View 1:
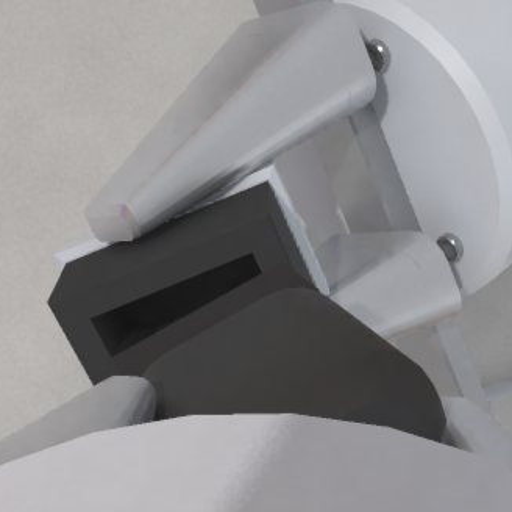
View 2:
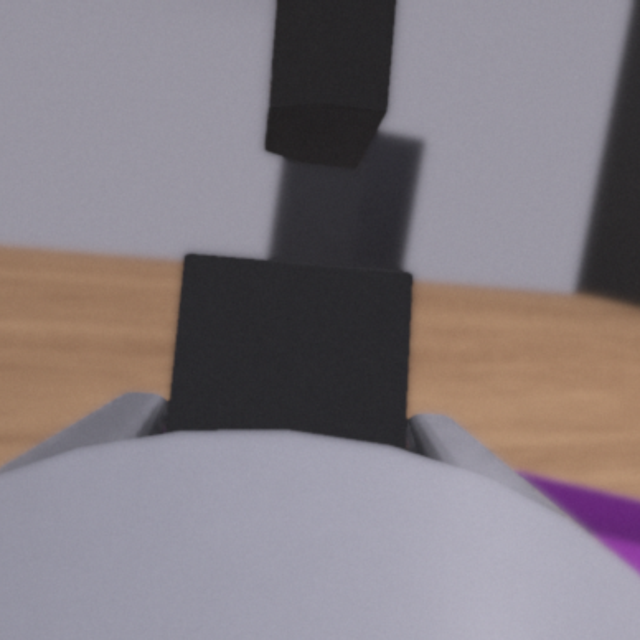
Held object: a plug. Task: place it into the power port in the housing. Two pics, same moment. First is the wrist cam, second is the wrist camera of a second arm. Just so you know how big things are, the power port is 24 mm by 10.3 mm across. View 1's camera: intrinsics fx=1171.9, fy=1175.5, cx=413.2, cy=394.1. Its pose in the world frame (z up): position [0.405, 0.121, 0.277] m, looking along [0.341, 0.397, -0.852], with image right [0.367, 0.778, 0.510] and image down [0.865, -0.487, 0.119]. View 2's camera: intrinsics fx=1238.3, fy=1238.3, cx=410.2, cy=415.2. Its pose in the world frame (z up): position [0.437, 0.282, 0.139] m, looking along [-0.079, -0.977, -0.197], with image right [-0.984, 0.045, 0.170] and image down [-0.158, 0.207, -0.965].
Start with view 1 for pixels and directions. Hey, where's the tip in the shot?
(217, 342)
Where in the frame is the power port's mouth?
(187, 318)
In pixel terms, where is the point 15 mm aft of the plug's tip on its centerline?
(244, 375)
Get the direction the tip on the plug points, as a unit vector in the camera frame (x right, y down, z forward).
[-0.35, -0.29, 0.89]
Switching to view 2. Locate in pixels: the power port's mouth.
(295, 327)
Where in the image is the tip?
(319, 139)
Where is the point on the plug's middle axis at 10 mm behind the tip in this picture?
(327, 33)
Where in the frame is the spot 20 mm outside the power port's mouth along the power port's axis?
(309, 136)
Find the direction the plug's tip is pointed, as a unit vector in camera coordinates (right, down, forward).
[-0.08, 1.00, -0.02]
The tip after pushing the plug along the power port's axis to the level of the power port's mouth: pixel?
(307, 306)
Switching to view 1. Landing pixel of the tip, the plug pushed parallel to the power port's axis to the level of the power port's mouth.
(221, 297)
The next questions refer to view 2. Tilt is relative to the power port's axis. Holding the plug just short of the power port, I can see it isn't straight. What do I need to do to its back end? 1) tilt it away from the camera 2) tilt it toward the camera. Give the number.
1
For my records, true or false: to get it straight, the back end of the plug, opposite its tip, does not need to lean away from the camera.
False
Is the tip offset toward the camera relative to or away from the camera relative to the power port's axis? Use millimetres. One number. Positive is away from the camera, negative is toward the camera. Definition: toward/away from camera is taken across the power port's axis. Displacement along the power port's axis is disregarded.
-5.5
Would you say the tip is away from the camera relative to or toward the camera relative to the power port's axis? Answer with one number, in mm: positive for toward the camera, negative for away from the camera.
5.5
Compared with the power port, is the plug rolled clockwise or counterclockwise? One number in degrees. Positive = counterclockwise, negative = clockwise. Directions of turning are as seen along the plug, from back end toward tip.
3
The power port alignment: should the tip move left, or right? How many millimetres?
left, 1.0 mm
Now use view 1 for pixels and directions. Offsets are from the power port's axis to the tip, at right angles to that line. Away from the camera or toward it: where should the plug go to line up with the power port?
Away from it
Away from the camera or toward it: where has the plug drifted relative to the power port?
Toward it
